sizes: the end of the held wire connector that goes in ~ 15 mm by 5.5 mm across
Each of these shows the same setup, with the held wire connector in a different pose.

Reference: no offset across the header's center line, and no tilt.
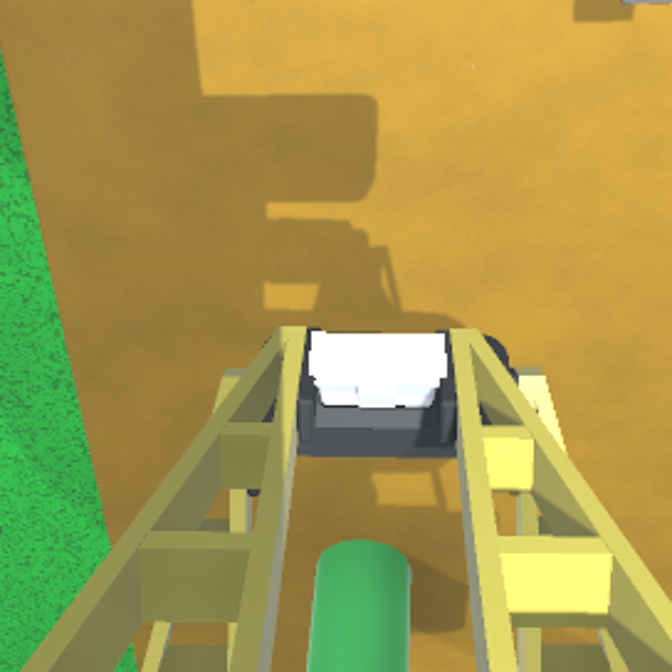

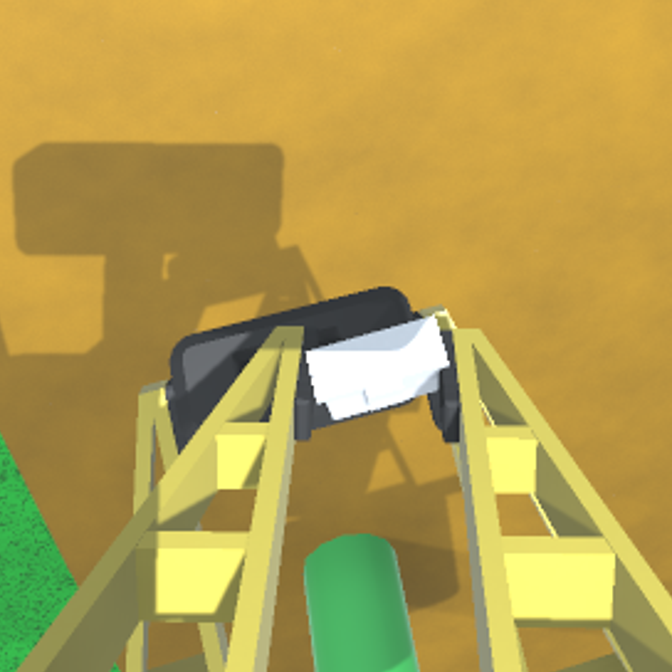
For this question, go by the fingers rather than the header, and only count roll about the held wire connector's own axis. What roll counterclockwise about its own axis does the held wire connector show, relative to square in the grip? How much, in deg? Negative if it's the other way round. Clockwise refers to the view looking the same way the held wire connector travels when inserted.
16
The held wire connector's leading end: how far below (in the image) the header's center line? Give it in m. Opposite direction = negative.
0.0036
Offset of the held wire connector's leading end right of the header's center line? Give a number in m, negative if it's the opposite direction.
0.0128
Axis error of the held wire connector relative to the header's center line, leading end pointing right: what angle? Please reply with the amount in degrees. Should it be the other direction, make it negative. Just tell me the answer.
2
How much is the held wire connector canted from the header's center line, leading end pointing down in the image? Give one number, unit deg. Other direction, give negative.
1
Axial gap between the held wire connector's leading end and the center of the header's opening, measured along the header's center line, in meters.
Can't tell exactly when looking along the axis: about 0.0000 to 0.0140 m. A look from the side would help.

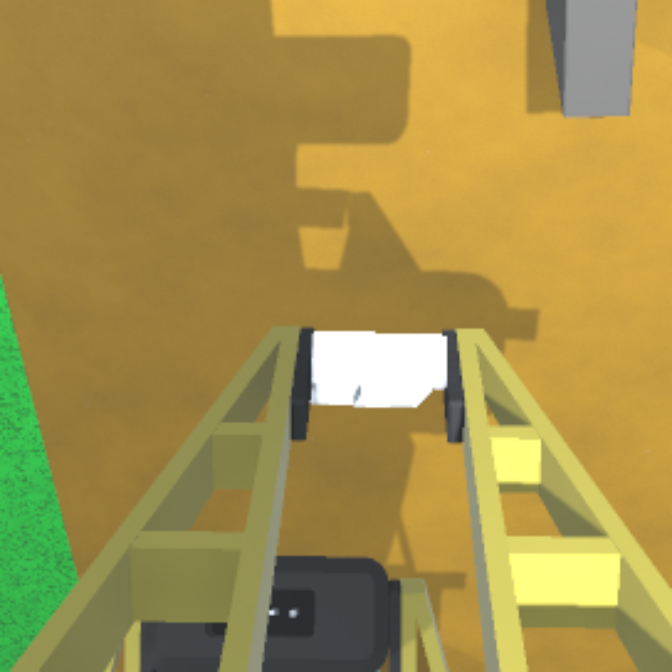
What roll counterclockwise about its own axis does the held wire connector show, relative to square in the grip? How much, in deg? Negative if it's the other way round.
0
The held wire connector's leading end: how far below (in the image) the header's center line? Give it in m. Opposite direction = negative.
-0.0279
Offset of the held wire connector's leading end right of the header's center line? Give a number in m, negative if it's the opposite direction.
0.0150
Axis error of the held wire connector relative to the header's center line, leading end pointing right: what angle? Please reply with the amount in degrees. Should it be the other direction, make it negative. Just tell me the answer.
-6
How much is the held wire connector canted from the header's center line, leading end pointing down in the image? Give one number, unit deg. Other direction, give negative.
0
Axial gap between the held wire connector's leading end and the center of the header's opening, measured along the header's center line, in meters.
Can't tell exactly when looking along the axis: about 0.0180 to 0.0370 m. A look from the side would help.

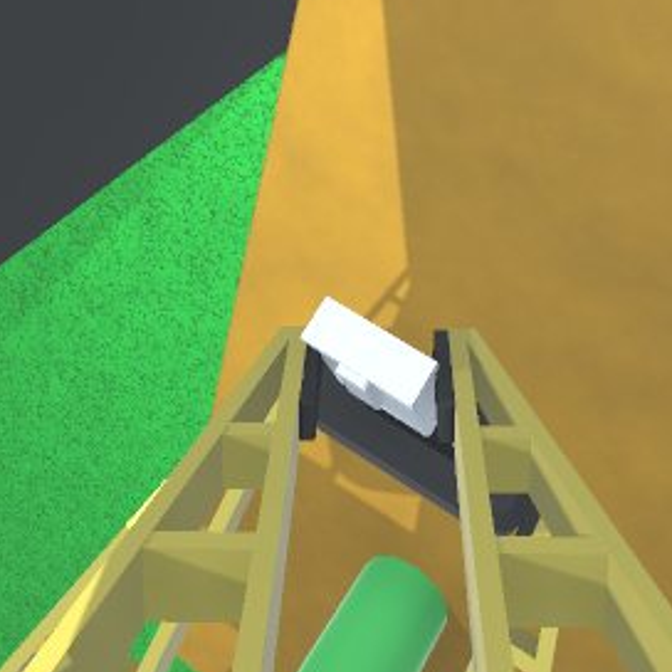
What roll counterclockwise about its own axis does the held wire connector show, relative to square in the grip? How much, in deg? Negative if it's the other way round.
-32
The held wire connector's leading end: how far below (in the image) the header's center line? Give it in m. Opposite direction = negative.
-0.0023
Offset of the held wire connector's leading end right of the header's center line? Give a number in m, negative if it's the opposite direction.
-0.0036
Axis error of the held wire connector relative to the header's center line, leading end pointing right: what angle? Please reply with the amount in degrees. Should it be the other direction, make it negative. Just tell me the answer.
7
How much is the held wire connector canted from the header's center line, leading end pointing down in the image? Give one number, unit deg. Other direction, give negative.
4
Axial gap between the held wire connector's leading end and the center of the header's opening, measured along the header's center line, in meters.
Can't tell exactly when looking along the axis: about 0.0000 to 0.0160 m. A look from the side would help.

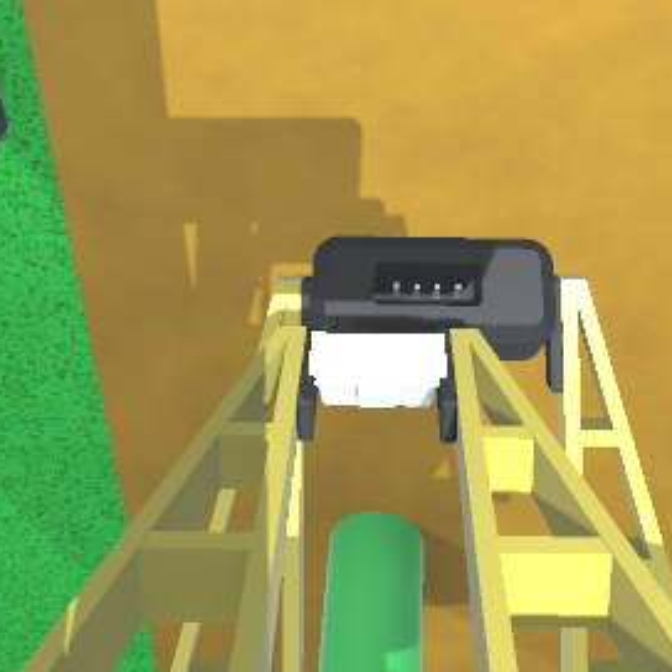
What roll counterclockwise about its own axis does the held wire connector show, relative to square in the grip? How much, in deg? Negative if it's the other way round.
0
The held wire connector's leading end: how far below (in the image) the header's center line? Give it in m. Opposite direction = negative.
0.0139
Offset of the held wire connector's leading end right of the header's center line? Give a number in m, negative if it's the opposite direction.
-0.0072
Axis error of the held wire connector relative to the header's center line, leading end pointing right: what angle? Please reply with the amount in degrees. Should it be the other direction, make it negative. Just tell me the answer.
0
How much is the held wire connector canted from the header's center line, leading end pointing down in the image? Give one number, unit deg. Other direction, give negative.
0
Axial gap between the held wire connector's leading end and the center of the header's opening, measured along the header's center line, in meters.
Can't tell exactly when looking along the axis: about 0.0000 to 0.0130 m. A look from the side would help.
